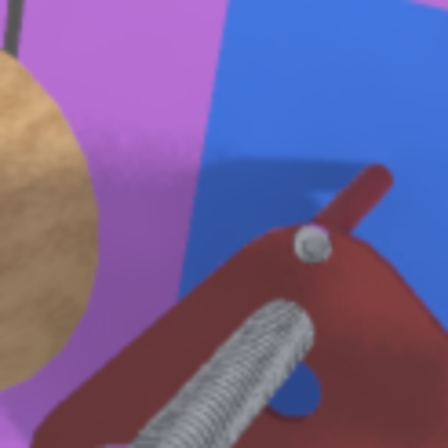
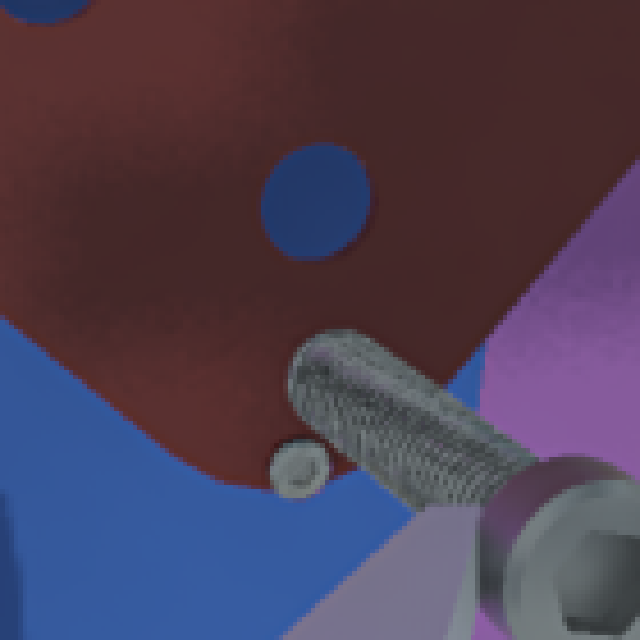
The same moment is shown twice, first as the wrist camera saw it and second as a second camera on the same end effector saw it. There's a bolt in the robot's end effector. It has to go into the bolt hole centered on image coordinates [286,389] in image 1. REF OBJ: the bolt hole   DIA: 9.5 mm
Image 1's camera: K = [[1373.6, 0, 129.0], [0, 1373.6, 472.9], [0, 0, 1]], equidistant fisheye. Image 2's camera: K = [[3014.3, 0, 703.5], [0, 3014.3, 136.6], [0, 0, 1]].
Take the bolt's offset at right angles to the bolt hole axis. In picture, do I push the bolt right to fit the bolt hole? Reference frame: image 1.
No

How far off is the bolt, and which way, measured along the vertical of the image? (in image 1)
12 mm toward the top
